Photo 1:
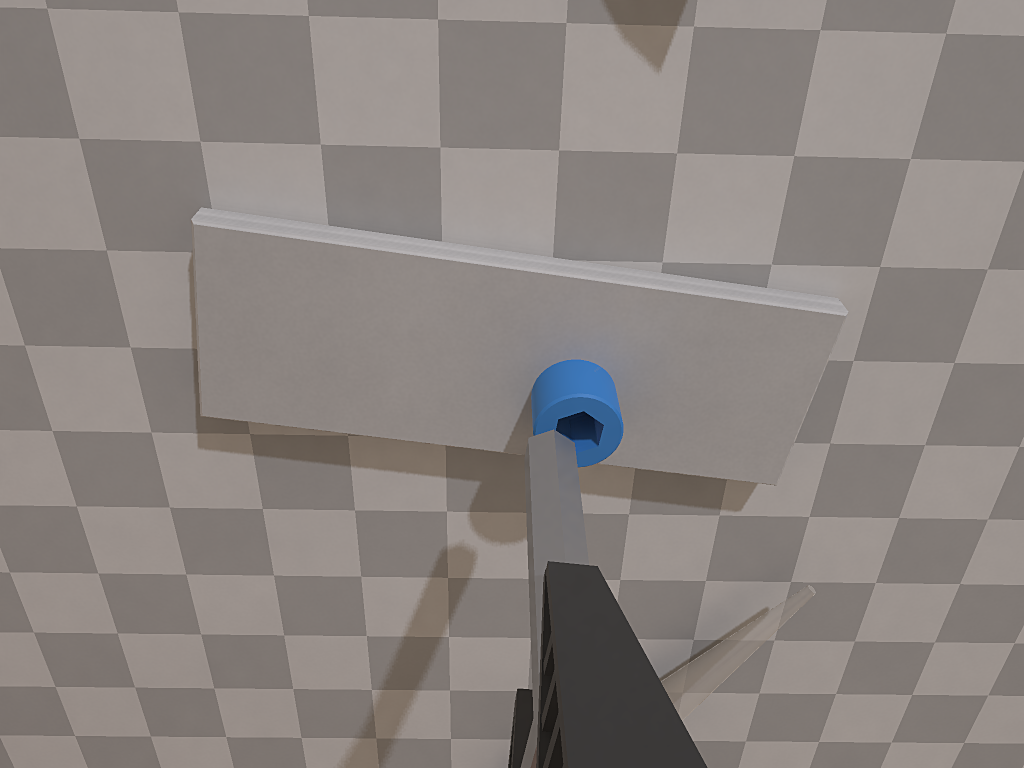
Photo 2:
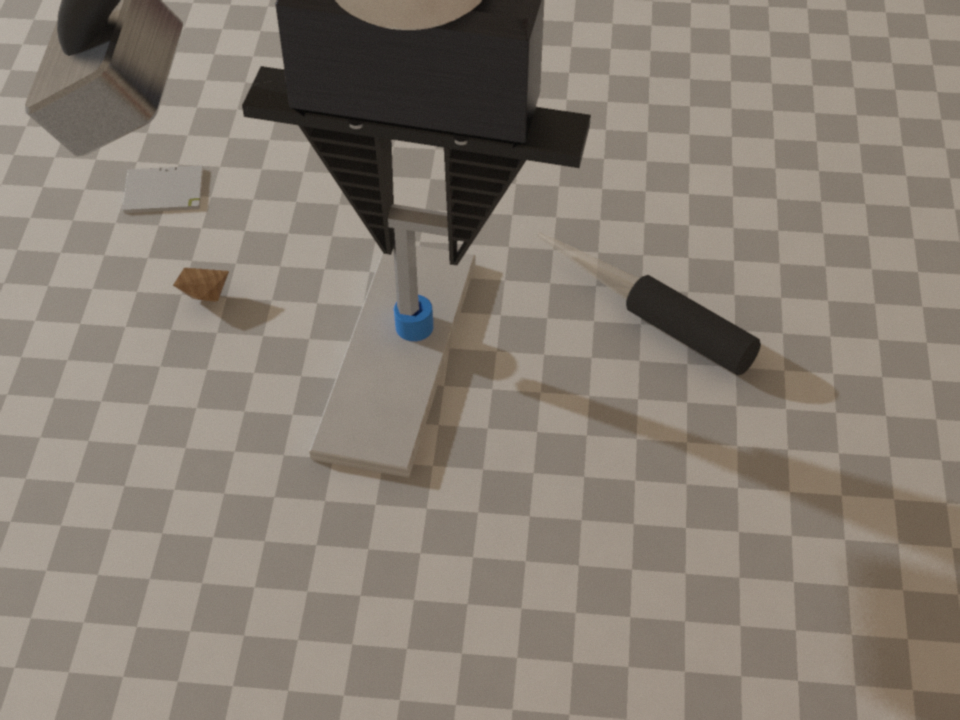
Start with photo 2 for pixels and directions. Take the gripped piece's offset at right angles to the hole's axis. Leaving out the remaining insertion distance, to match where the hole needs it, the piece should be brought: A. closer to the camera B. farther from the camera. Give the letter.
B
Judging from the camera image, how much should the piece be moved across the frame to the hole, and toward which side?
1.9 mm toward the right
